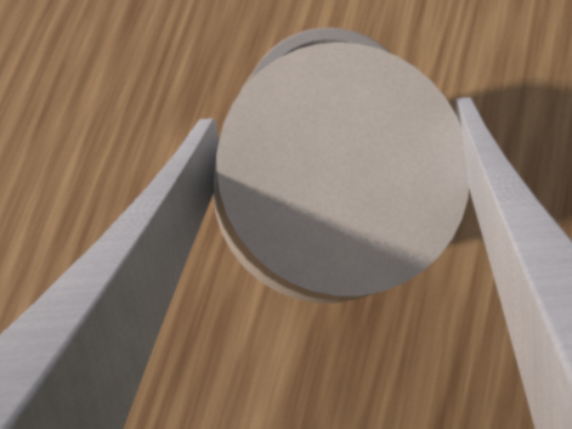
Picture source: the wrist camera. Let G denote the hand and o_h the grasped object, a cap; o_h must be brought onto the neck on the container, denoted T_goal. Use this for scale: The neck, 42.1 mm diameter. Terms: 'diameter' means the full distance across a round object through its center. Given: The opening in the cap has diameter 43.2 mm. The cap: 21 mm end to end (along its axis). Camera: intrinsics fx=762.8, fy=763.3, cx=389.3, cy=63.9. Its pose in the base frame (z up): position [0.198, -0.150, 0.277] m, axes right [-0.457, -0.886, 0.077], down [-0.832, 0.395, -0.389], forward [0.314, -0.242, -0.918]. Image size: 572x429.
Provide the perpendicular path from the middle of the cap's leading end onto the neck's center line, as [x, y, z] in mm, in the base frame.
[23.6, -11.6, 0.0]
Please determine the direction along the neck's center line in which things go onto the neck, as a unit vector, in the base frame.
[0.00, 0.00, -1.00]
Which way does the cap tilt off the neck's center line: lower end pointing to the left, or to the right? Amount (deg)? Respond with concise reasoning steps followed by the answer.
Lower end at (328, 185)
20 mm back along its center line: (347, 163)
If it were straight, that would be at (328, 158)
The difference has a component of 18.2 px to the right
At about 5.44 px/mm, that's 18.2 / 5.44 = 3.3 mm
Its top leans asin(3.3 / 20) = 9° that way, so its lower end points to the left
Final answer: Left, 9°
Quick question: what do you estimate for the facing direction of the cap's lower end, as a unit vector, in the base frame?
[0.11, 0.13, -0.98]
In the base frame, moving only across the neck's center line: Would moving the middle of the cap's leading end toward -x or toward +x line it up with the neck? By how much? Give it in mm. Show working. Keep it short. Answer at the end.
Move to the right ≈ 0.0 mm, along [-0.44, -0.90, 0.00]
Move further from the camera ≈ 26.3 mm, along [0.90, -0.44, 0.00]
x: 0.0 × -0.44 + 26.3 × 0.9 = 23.7 mm
Final answer: +x, 23.7 mm
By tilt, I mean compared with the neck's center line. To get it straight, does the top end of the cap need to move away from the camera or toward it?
Away
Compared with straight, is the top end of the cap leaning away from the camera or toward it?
Toward
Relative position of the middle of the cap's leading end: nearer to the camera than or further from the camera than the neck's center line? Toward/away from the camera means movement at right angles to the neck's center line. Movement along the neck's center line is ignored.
Nearer
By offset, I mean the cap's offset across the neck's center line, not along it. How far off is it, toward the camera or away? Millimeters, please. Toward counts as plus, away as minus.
+26.3 mm
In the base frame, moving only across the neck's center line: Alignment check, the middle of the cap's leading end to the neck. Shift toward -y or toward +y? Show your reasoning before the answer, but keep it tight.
Move to the right ≈ 0.0 mm, along [-0.44, -0.90, 0.00]
Move further from the camera ≈ 26.3 mm, along [0.90, -0.44, 0.00]
y: 0.0 × -0.9 + 26.3 × -0.44 = -11.6 mm
Final answer: -y
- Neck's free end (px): (329, 102)
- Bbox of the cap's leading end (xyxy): [213, 79, 436, 303]
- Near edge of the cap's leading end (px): (326, 303)
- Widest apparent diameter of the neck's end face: 163 px
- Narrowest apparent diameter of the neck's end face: 152 px
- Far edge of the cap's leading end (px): (330, 79)
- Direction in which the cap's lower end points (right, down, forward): [-0.24, 0.34, 0.91]
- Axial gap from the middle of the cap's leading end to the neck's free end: 21.9 mm
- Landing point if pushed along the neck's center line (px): (328, 208)
